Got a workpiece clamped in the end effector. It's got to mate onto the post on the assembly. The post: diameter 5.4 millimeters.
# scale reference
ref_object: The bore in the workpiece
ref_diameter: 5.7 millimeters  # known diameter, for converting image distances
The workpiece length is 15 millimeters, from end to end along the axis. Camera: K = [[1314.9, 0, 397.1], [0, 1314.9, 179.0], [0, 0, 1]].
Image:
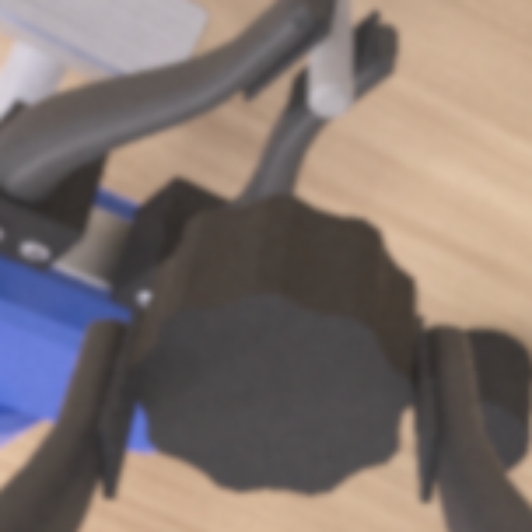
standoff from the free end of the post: 31.2 mm
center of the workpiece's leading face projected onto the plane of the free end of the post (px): (293, 104)
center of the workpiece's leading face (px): (287, 297)
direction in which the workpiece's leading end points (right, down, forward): [0.04, -0.59, 0.81]
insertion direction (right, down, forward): [-0.04, -0.68, 0.73]

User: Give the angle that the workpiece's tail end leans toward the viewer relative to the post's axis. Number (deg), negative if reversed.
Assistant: 7
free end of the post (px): (331, 104)

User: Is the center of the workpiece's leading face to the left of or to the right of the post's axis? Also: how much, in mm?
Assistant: left, 4.5 mm

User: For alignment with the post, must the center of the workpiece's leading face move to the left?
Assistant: no

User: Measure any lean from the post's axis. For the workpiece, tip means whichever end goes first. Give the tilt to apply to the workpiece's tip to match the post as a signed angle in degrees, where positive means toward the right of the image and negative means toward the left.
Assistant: -5°
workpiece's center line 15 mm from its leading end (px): (270, 401)
